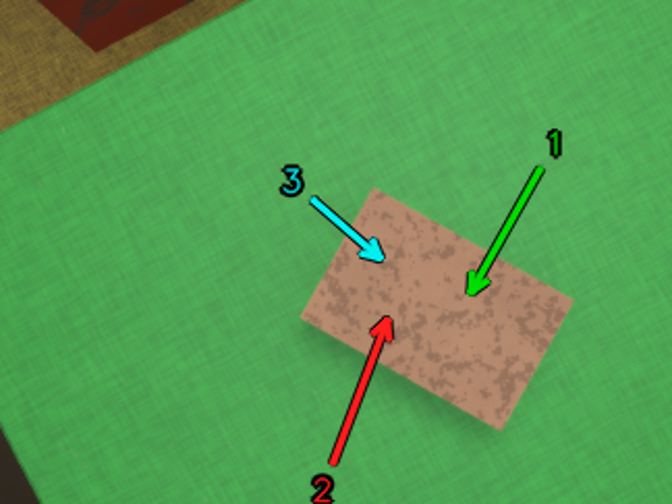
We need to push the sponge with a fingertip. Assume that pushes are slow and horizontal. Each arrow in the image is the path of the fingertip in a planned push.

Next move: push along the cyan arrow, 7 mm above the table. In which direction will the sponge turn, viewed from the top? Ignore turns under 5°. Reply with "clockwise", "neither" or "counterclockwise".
neither
